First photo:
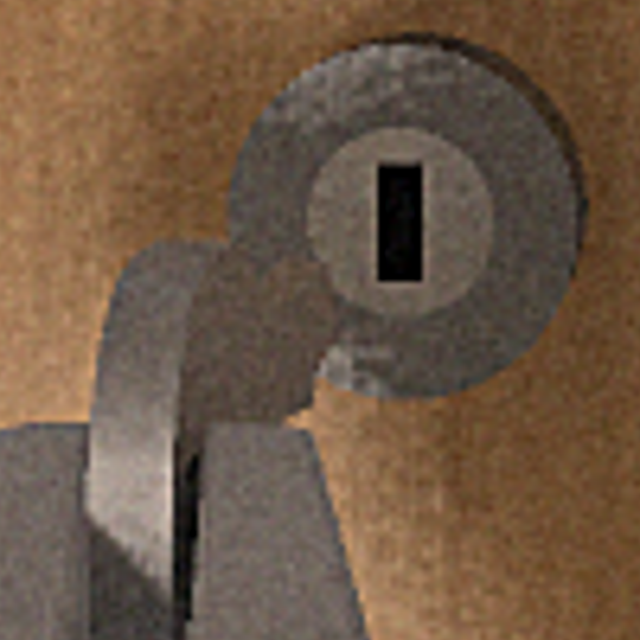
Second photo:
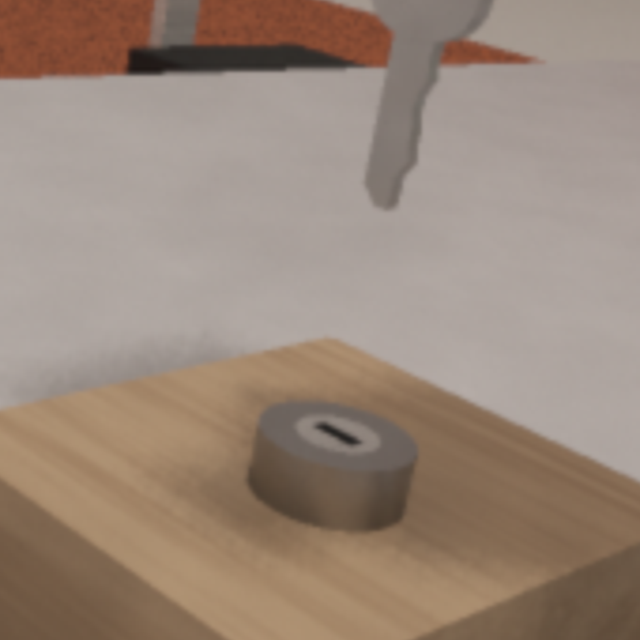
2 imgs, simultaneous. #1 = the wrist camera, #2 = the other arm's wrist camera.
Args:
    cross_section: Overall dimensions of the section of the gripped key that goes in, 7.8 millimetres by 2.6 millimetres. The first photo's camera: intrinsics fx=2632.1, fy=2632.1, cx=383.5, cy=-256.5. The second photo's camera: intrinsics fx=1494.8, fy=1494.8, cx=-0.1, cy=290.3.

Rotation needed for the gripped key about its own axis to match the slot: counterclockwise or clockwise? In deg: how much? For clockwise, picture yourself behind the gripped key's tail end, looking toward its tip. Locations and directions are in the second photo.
0°
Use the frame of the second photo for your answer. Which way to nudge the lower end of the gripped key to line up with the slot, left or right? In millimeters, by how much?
0.0 mm
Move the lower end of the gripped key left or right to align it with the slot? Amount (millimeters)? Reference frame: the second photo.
0.0 mm
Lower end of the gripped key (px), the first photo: [313, 319]
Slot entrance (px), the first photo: [400, 222]
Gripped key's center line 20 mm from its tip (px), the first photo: [249, 391]
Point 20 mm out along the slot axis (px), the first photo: [360, 266]
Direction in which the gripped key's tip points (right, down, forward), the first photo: [0.14, 0.03, 0.99]
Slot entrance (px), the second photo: [337, 434]
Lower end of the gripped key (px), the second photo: [384, 207]
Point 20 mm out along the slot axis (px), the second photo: [361, 321]
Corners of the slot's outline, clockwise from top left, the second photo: [311, 425], [324, 421], [364, 443], [351, 446]
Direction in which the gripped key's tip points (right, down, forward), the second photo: [-0.11, 0.93, 0.34]
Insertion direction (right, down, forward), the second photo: [-0.11, 0.93, 0.34]
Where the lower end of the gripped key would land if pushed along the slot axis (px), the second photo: [337, 433]
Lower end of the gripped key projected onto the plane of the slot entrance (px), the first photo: [400, 221]
